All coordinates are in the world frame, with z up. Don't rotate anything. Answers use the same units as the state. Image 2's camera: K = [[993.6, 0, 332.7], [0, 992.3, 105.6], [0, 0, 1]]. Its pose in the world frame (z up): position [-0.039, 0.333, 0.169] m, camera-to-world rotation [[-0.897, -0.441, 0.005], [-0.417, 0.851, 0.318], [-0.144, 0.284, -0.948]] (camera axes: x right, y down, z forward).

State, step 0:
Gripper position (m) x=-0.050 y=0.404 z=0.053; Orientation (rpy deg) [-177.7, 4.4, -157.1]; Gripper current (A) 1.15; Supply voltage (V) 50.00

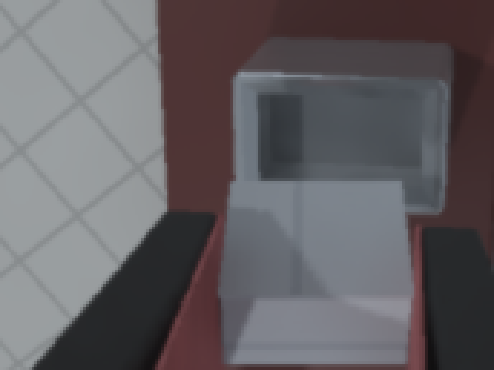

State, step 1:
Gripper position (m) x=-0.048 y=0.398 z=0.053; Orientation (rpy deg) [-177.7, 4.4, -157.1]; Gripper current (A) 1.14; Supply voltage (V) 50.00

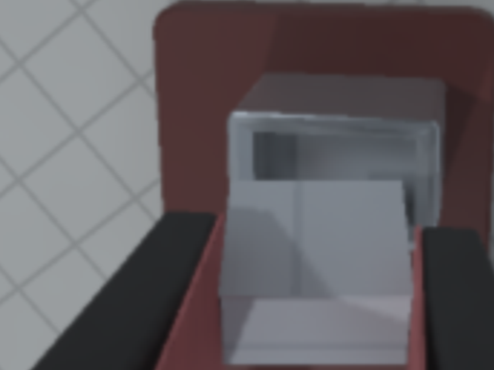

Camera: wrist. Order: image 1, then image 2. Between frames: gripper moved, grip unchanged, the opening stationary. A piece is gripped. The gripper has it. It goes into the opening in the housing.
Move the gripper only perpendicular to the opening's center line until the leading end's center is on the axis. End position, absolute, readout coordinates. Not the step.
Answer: x=-0.048 y=0.398 z=0.053

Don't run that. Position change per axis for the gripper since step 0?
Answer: x=0.002 y=-0.006 z=0.000

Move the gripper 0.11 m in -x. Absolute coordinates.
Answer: x=-0.158 y=0.398 z=0.053
